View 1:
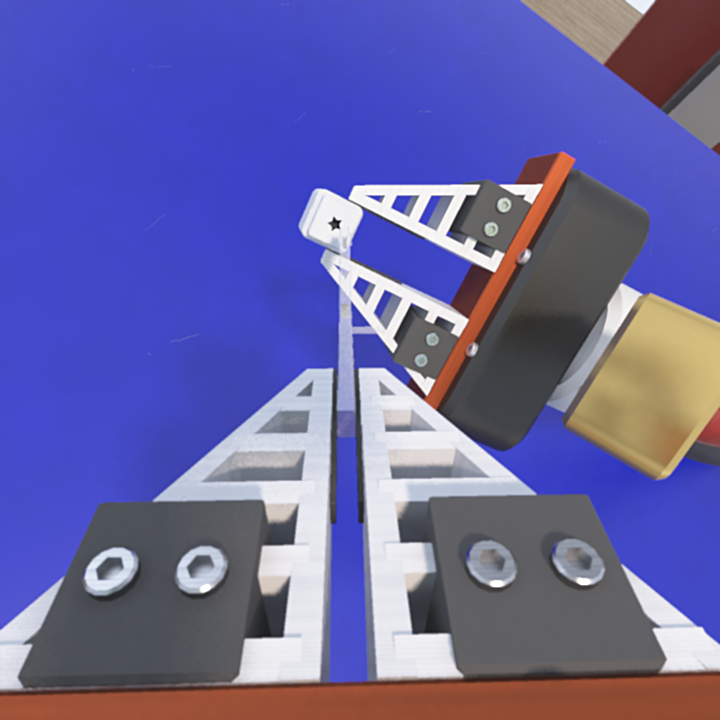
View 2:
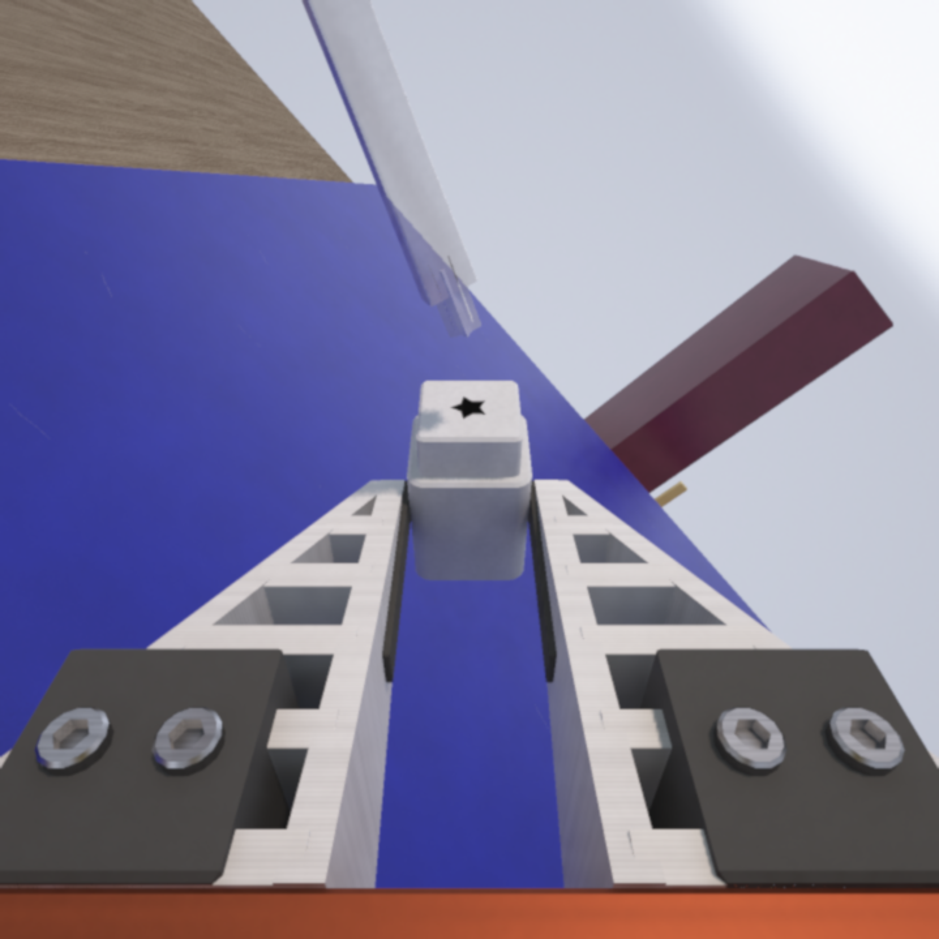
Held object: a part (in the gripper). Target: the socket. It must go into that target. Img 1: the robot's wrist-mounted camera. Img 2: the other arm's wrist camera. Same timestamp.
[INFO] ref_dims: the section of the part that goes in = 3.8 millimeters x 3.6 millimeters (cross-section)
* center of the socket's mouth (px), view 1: [335, 223]
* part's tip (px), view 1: [344, 231]
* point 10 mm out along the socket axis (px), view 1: [339, 226]
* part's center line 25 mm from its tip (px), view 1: [345, 272]
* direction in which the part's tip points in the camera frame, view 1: [-0.03, -0.61, 0.79]
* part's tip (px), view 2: [465, 329]
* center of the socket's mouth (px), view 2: [469, 407]
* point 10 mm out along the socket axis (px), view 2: [469, 337]
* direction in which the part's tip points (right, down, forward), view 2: [0.32, 0.69, 0.64]
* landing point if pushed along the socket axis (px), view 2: [465, 415]
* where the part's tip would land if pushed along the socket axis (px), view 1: [339, 227]
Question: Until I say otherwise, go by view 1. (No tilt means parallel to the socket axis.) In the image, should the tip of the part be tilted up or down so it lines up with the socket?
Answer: down
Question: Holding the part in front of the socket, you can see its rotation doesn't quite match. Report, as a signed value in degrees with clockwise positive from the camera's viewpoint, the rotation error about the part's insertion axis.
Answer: -27 degrees
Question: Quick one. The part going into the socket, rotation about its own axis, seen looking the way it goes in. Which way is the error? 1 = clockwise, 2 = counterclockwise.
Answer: 2
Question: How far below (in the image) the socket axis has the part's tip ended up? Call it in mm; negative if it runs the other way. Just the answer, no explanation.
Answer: 1.1
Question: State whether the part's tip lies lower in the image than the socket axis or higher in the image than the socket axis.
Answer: lower
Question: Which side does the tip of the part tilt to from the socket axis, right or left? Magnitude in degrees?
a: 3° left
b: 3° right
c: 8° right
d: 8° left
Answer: c
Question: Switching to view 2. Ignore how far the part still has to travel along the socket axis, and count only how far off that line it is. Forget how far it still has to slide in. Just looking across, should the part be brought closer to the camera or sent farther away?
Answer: farther away
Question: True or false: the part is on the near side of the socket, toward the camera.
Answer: True
